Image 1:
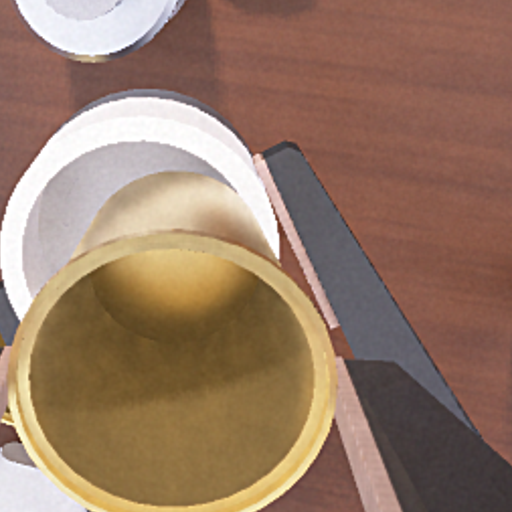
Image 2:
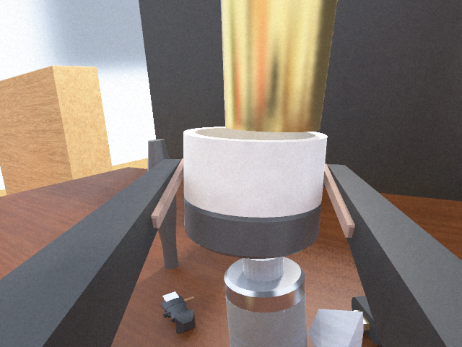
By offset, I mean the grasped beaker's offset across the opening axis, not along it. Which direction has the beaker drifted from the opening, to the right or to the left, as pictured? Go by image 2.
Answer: It has drifted to the right.
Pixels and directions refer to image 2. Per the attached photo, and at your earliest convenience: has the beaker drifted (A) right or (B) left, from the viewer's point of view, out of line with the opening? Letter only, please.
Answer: A
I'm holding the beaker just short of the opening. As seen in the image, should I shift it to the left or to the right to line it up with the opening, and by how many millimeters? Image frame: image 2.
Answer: To the left, 6.1 mm
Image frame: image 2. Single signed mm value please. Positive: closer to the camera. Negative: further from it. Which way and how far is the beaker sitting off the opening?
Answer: 2.6
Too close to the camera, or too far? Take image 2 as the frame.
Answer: Too close.
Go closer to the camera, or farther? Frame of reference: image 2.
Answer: Farther.
